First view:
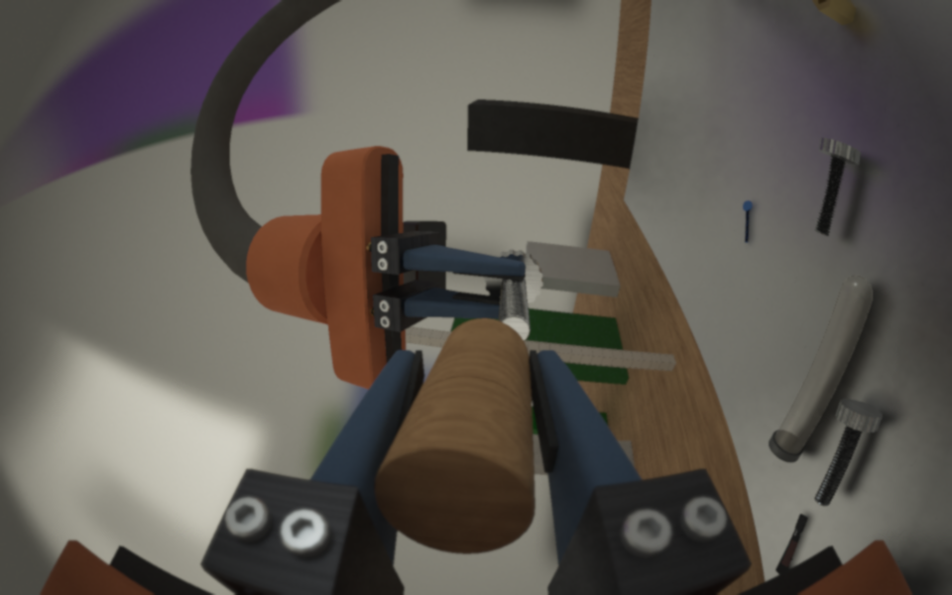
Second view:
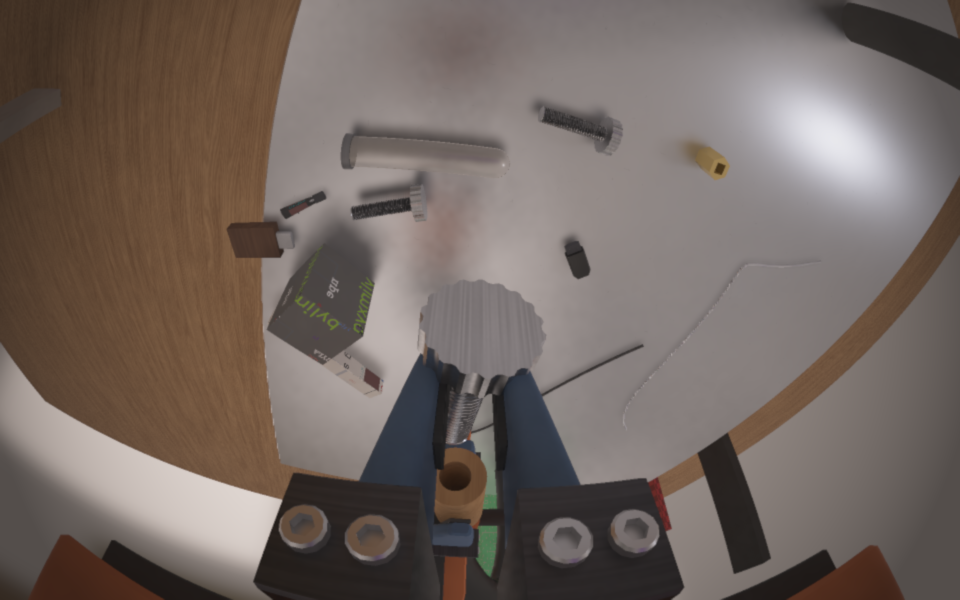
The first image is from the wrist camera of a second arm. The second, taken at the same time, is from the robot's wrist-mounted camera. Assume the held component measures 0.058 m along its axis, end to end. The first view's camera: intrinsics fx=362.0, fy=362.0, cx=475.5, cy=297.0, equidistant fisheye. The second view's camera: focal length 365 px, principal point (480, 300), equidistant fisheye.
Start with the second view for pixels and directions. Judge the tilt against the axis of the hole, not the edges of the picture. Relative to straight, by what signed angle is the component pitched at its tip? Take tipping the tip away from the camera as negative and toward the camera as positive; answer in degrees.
-2°

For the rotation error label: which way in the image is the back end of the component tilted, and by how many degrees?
Right, 9°

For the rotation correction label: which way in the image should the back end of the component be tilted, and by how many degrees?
Left, 9°

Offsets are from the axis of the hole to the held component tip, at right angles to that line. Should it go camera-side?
Yes.
